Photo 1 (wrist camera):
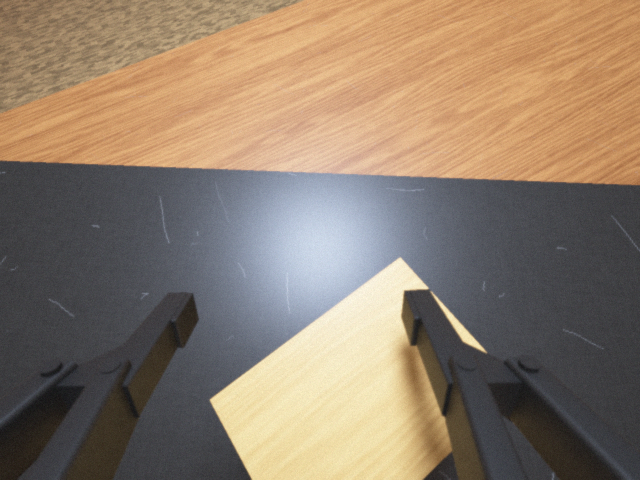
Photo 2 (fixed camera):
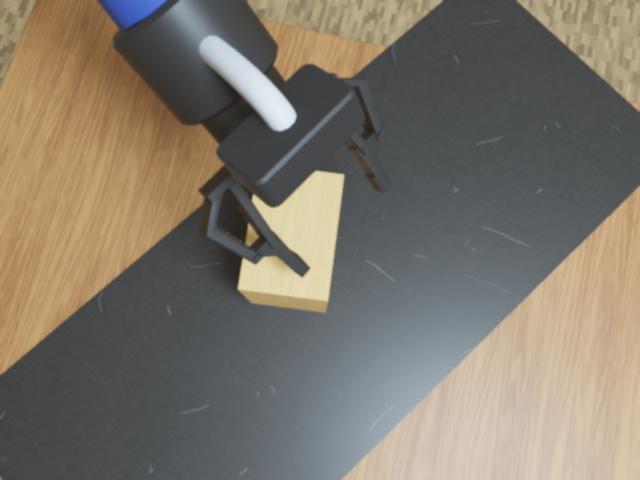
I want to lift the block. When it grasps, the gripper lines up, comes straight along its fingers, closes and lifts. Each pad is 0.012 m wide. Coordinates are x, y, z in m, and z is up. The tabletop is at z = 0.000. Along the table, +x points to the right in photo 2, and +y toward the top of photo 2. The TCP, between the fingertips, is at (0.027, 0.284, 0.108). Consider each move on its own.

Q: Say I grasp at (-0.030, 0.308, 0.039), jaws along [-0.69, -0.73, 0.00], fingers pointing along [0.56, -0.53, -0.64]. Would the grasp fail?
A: Yes.

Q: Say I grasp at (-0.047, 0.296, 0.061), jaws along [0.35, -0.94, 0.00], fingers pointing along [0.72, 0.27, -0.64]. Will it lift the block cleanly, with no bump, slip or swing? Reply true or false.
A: false

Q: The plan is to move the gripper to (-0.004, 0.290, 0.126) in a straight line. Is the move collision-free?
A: Yes.

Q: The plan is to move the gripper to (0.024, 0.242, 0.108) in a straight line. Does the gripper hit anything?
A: No.

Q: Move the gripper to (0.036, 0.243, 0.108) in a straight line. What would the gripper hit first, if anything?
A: Nothing
